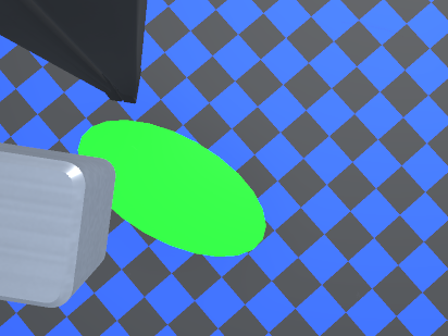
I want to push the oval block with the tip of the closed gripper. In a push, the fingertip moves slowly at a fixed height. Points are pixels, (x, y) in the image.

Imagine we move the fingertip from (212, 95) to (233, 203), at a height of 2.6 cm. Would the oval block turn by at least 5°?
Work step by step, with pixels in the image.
In the image, it goes mostly down.
The center of mass is at (173, 189).
The push's line passes right of the center of mass.
Pushing down, right of the center of mass, turns it clockwise.
Answer: Yes.
